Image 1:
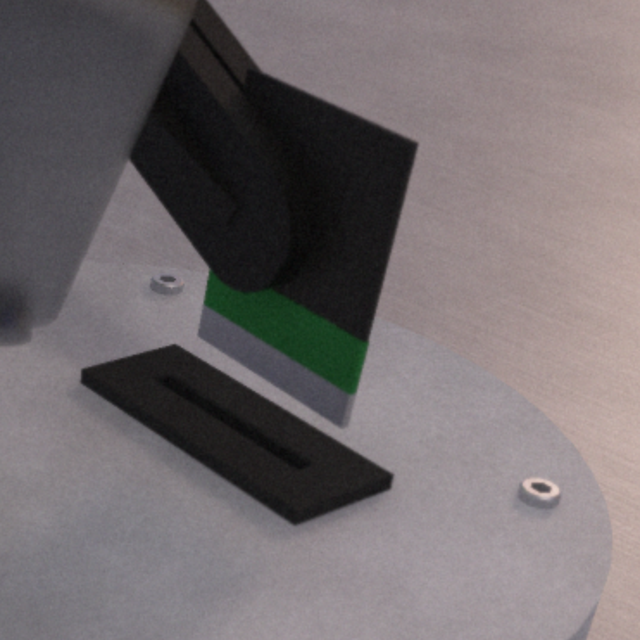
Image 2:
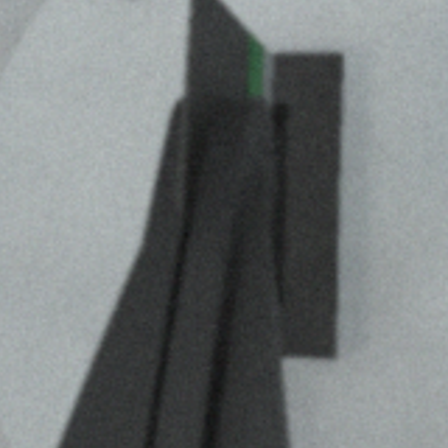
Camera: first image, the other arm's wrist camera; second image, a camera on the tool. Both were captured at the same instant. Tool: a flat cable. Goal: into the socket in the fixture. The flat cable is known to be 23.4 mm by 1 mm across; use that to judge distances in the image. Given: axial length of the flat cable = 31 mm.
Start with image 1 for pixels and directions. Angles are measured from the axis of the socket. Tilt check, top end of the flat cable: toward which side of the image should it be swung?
Left

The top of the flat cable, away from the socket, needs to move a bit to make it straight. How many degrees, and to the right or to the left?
3° to the left

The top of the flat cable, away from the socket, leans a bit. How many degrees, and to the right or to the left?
3° to the right

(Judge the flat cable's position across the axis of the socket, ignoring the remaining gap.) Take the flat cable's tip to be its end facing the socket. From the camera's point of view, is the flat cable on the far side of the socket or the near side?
The near side

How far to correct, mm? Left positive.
4 mm

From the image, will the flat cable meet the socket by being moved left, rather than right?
Yes

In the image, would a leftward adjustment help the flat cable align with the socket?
Yes
